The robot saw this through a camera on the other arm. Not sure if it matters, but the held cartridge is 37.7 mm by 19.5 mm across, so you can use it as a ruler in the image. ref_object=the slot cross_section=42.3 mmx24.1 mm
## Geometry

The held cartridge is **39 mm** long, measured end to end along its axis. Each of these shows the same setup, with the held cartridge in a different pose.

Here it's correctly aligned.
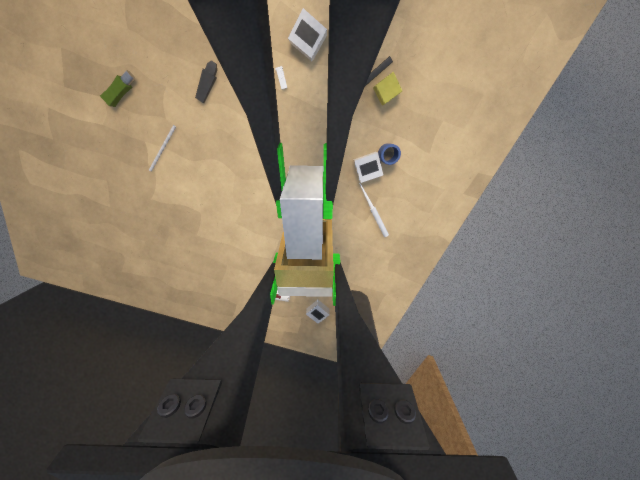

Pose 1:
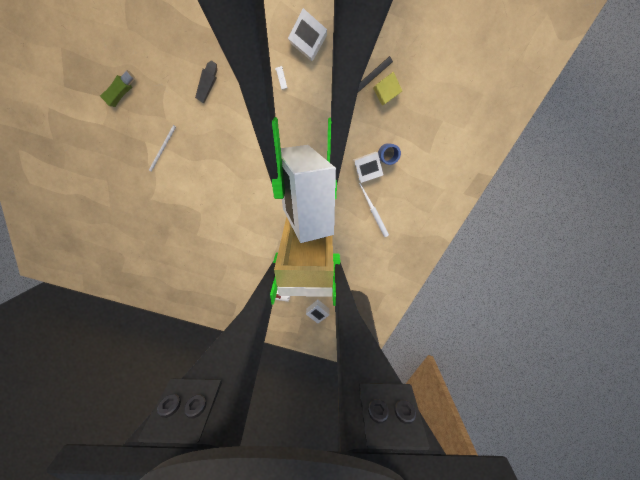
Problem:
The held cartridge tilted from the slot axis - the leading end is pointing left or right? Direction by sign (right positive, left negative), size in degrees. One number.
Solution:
1
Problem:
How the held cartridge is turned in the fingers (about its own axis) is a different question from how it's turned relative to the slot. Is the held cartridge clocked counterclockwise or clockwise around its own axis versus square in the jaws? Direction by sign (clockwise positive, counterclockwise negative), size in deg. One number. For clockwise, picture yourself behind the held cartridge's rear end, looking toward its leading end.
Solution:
-22
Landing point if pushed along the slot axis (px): [307, 236]
